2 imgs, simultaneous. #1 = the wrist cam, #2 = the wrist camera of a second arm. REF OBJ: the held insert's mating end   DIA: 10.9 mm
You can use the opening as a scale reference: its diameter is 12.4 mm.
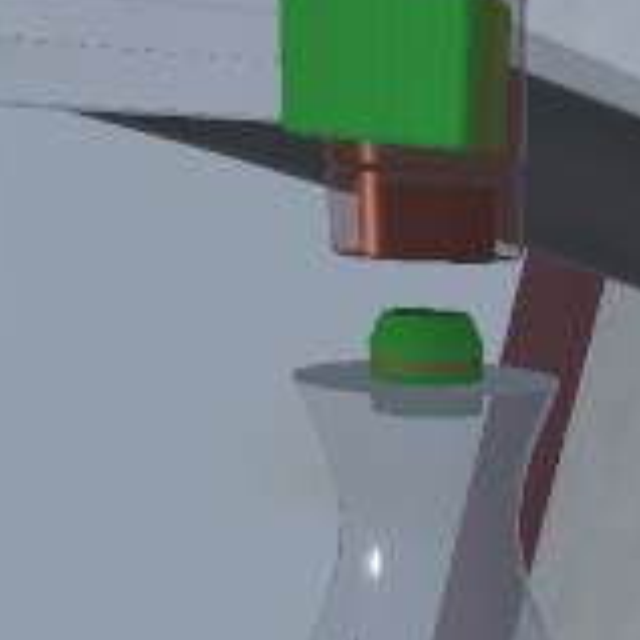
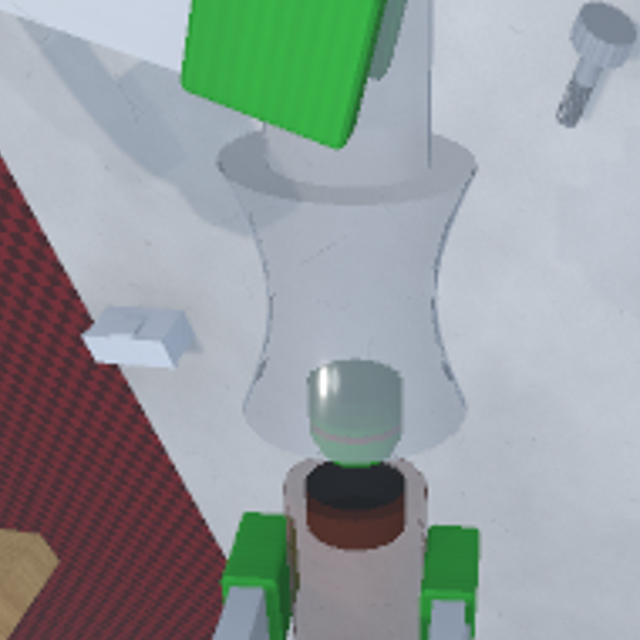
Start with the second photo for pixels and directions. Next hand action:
It's lined up and straight, so slide it straight in.
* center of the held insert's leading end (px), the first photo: [426, 312]
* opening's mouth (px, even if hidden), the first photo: [427, 255]
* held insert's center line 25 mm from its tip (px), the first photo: [430, 574]
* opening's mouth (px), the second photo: [355, 482]
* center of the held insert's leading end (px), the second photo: [357, 448]
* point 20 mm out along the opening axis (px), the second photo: [352, 325]
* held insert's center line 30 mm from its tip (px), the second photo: [349, 184]
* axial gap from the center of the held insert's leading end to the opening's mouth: 4.9 mm
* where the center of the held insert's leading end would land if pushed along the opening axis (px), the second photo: [357, 484]
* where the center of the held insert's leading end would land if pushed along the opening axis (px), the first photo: [424, 255]

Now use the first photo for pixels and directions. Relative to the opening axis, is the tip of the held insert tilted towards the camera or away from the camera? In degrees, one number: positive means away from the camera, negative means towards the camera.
1
